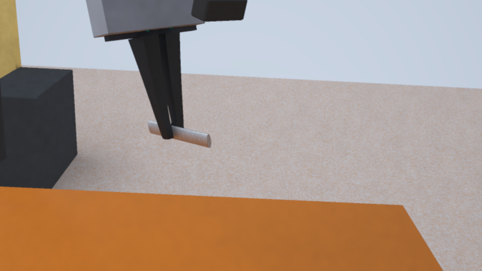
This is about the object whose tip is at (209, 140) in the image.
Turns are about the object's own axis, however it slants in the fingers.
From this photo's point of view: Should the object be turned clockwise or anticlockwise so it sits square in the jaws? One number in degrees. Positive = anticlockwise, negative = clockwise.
-12

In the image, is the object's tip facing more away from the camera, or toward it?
Toward

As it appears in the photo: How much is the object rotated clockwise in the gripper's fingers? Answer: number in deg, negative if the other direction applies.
-12
